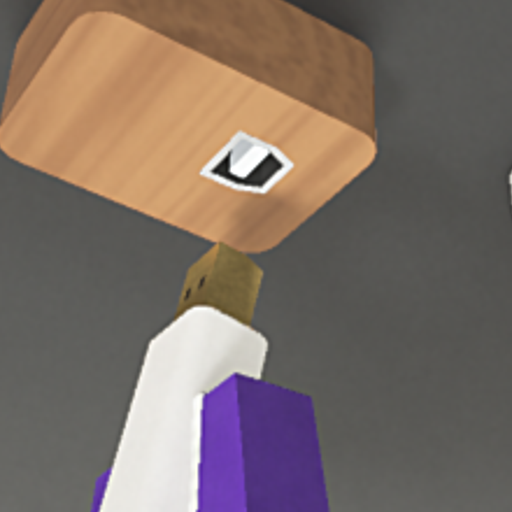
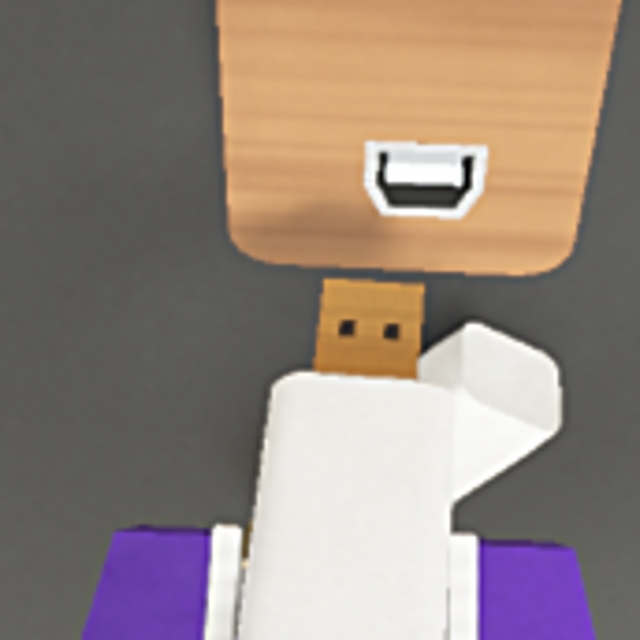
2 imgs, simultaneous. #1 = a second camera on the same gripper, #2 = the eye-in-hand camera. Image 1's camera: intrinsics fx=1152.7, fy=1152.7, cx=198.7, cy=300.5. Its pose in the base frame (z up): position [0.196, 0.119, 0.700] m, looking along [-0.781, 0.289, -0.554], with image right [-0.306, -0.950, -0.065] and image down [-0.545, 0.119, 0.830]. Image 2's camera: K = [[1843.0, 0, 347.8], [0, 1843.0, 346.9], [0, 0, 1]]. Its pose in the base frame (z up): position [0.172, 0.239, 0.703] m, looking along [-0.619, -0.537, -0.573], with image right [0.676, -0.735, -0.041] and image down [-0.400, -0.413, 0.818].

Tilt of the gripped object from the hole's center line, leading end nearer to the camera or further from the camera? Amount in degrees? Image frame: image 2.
Further, 9°
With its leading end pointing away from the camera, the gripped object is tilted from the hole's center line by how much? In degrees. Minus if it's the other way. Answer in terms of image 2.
9
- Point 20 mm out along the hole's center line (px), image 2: x=420, y=371
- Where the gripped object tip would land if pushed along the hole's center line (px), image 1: x=233, y=181
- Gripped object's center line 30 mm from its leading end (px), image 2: x=345, y=610
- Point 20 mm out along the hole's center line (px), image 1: x=242, y=289
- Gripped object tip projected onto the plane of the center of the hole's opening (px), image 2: x=378, y=178
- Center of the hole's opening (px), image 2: x=424, y=180
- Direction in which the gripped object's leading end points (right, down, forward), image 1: [0.22, -0.78, 0.58]
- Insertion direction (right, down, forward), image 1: [0.06, -0.83, 0.55]
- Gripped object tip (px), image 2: x=372, y=311
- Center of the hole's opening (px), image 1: x=249, y=166
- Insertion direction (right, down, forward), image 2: [0.04, -0.82, 0.57]
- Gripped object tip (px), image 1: x=228, y=267
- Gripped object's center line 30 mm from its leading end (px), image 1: x=175, y=469
